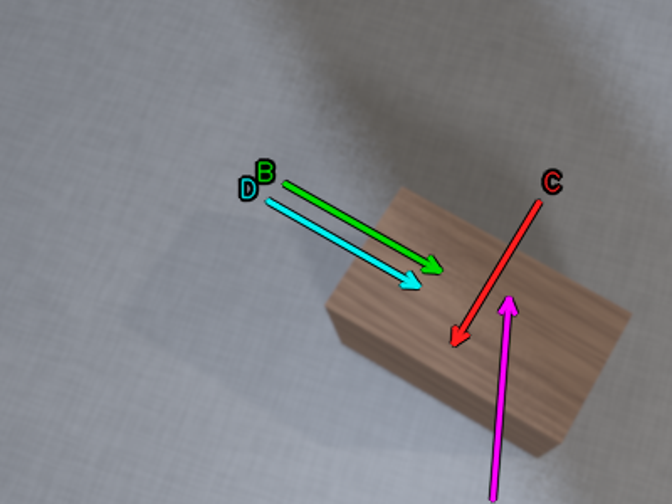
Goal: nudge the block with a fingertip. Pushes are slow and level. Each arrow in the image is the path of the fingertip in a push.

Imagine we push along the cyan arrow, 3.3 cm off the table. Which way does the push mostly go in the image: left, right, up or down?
right

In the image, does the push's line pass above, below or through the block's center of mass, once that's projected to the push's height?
Through it

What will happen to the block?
It slides along with almost no turn.
